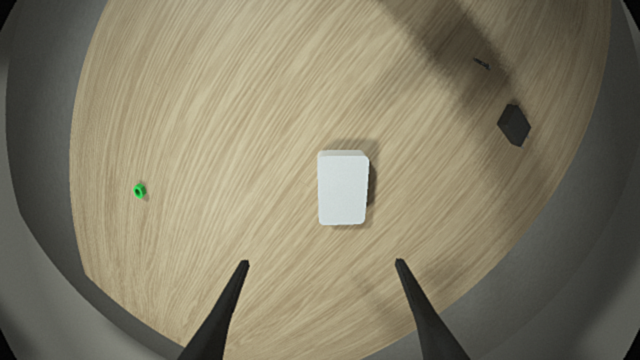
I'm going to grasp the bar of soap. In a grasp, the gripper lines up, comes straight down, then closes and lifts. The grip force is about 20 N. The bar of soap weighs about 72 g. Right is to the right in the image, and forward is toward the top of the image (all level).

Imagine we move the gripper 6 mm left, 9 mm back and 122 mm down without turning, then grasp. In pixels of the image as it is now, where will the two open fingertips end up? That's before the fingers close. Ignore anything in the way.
(276, 189) and (355, 188)

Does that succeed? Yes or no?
No
